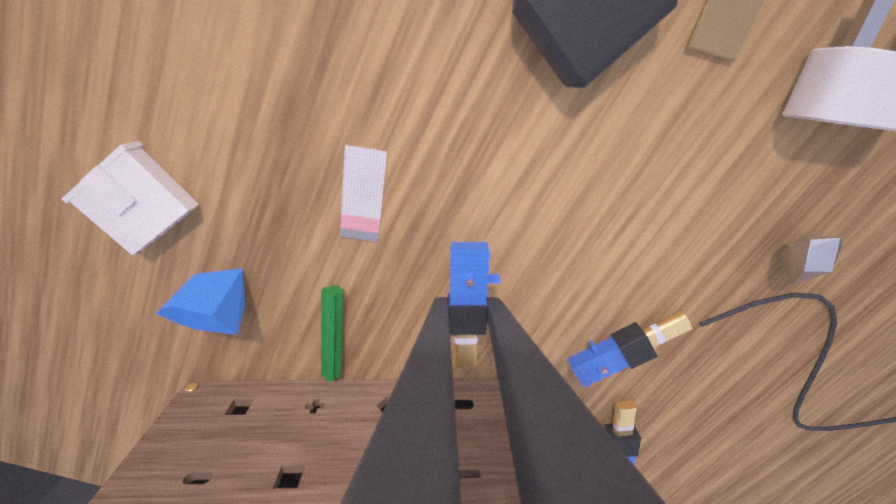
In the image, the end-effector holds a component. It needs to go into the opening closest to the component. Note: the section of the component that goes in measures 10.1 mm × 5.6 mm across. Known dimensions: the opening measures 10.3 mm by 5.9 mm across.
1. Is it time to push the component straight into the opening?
Yes. It's lined up and straight, so slide it straight in.

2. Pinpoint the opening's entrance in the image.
[462, 404]

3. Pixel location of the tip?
[464, 363]

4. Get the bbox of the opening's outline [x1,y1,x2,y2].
[451, 399, 473, 409]

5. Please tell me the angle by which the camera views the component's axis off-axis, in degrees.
49 degrees

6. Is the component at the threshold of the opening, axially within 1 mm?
no

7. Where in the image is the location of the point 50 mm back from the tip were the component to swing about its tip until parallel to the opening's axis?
[469, 261]

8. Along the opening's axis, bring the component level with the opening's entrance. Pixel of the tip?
[462, 404]
